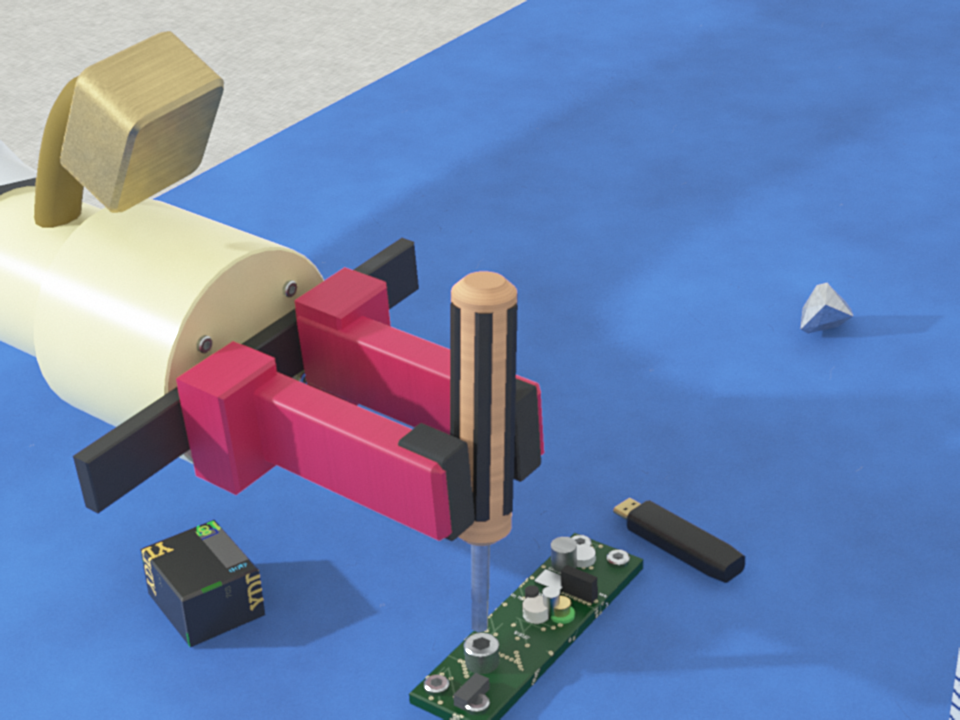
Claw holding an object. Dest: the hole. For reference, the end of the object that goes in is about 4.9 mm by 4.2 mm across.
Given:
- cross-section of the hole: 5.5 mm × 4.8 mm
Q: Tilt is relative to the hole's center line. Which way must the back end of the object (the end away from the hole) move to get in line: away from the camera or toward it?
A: Toward it

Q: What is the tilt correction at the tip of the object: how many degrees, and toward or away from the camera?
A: 4° away from the camera

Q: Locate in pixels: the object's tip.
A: (479, 628)

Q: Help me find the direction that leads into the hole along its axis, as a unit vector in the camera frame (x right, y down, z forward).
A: [0.04, 0.85, 0.53]

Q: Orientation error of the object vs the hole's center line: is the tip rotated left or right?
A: Left

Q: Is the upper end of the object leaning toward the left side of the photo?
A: No

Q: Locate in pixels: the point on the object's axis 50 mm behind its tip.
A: (481, 471)

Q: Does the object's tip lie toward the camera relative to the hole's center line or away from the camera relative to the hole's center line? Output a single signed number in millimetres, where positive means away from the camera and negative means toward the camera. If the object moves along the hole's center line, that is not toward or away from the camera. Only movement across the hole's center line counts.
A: +2

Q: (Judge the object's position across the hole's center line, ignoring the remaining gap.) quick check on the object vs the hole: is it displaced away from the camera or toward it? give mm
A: away from the camera, 2 mm

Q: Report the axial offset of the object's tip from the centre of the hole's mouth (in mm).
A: 3 mm

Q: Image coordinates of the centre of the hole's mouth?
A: (481, 643)

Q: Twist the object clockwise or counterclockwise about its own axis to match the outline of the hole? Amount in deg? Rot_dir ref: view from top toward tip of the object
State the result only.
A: Counterclockwise, 3 degrees

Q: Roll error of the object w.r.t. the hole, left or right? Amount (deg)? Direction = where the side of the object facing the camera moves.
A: Left, 3 degrees

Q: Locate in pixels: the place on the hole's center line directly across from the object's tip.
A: (480, 633)

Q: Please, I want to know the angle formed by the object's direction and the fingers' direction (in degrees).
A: 89 degrees

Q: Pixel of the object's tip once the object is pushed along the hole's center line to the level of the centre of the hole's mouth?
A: (480, 637)

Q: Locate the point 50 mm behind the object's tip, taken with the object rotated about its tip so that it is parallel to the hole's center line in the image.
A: (471, 479)
